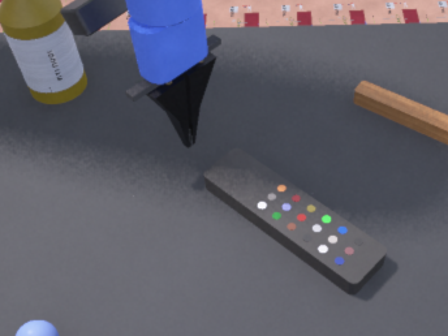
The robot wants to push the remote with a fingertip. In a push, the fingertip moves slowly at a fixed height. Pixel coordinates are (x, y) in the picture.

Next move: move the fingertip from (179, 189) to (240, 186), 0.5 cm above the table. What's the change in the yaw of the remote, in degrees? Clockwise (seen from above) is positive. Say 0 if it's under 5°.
15
